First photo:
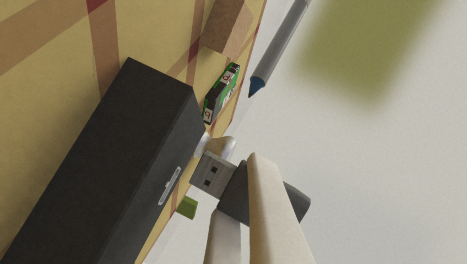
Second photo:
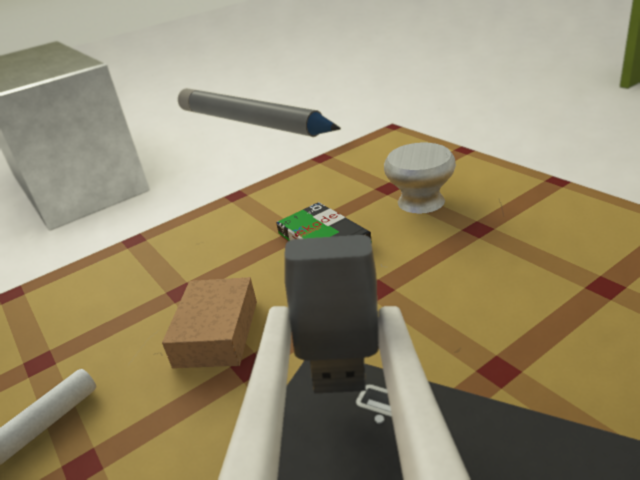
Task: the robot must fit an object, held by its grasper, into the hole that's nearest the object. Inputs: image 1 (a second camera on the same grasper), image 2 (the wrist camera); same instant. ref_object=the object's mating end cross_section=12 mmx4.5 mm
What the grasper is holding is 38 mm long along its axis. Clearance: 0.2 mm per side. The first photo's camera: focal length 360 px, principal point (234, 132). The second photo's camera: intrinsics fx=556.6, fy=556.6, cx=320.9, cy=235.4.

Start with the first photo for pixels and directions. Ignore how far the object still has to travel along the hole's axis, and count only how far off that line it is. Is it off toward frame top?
Yes
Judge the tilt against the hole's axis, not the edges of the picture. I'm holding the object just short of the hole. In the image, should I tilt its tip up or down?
Down
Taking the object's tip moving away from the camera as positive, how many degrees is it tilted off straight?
-3°
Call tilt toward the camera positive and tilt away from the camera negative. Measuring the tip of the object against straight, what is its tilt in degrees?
+3°
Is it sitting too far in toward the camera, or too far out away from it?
Too far in toward the camera
